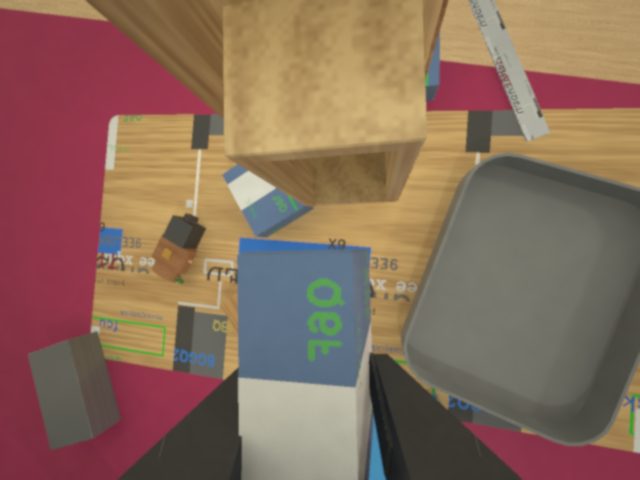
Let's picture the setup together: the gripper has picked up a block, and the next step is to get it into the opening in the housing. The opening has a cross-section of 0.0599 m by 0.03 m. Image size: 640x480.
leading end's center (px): (320, 250)
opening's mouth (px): (340, 187)
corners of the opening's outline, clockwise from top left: (255, 162), (397, 150), (386, 200), (313, 204)
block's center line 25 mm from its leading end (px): (322, 330)
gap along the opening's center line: 19.4 mm
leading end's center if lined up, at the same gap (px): (342, 249)
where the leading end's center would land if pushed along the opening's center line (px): (319, 189)
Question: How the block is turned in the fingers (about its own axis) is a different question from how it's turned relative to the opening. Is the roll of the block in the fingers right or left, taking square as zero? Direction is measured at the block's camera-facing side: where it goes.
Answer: left
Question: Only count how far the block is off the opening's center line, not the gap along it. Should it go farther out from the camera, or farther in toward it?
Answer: Farther in toward the camera, 2.2 mm.
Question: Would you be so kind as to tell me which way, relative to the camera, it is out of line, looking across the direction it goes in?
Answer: Away from the camera
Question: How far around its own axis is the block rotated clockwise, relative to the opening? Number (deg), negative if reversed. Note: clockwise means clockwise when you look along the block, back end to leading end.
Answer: -2
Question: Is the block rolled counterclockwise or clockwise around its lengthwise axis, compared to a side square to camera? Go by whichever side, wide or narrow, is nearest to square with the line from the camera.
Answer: counterclockwise
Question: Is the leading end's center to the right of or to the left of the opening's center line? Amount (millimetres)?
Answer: left, 6.7 mm
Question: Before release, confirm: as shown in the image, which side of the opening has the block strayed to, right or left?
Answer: Left
